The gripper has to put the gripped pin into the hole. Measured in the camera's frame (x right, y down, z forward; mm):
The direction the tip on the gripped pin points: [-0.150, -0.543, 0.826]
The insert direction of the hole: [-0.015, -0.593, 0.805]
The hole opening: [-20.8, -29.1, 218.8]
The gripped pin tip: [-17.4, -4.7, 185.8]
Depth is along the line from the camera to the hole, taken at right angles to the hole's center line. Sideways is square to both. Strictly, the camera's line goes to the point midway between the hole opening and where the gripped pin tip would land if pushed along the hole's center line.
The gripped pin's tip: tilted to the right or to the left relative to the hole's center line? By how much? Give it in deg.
left, 7 degrees

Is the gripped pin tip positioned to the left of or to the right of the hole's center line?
right

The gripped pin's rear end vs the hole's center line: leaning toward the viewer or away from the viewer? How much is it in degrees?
toward, 4 degrees
